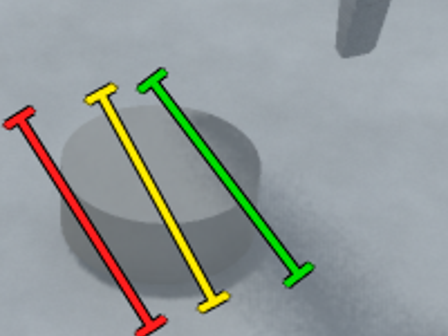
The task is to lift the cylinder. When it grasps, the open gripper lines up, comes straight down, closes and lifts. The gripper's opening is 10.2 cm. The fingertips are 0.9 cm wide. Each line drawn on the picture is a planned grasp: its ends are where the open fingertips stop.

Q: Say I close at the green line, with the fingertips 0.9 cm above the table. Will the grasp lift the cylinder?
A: No.
